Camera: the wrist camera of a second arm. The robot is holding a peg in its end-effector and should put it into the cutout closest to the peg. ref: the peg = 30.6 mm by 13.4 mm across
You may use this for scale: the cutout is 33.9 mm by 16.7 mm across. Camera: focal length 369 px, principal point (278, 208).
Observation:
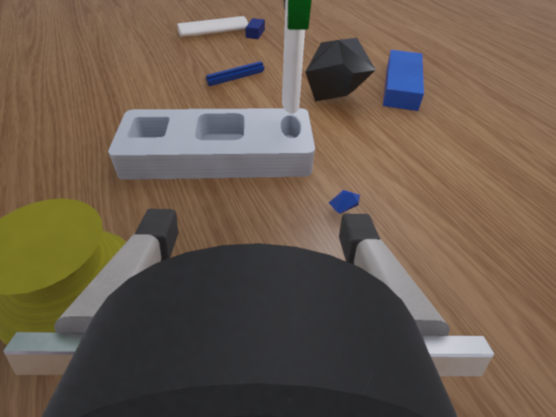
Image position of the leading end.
(290, 103)
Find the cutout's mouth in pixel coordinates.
(290, 125)
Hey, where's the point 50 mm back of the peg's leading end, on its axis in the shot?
(294, 37)
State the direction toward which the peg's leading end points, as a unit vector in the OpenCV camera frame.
[-0.02, 0.69, 0.72]
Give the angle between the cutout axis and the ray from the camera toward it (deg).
56.6 deg
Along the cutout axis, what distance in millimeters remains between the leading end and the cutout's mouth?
19.8 mm
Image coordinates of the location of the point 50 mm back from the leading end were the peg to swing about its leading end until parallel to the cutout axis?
(293, 37)
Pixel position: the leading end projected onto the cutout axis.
(291, 103)
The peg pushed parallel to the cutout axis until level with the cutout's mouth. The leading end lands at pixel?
(289, 124)
